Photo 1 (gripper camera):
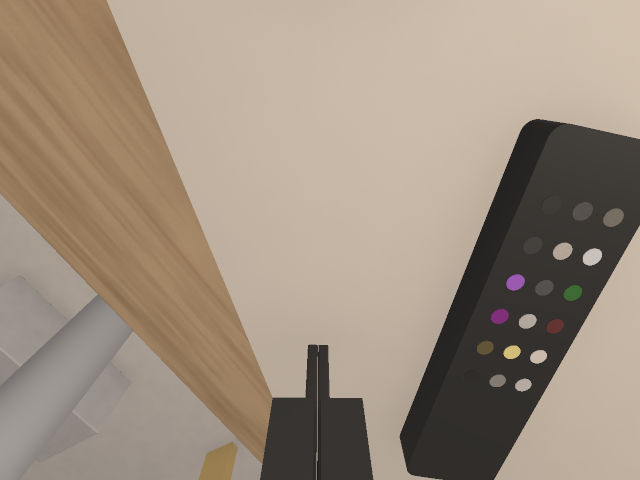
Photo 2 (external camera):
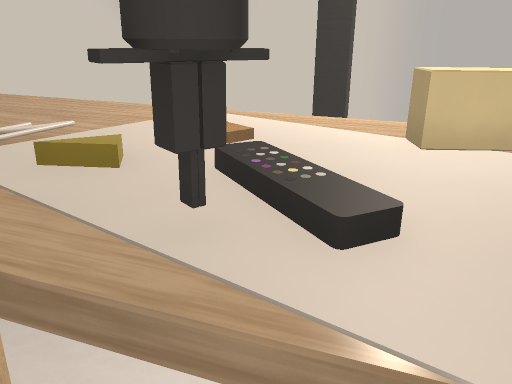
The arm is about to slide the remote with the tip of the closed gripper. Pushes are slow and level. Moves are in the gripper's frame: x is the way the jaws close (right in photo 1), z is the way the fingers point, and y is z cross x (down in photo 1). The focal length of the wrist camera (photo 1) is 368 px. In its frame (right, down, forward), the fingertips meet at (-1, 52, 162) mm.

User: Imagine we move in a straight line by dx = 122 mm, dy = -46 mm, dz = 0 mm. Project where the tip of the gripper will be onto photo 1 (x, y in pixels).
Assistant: (628, 266)

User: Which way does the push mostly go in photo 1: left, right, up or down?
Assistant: right

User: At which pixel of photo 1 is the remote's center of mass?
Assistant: (505, 331)

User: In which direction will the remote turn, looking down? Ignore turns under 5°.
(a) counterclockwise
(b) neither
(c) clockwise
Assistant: c
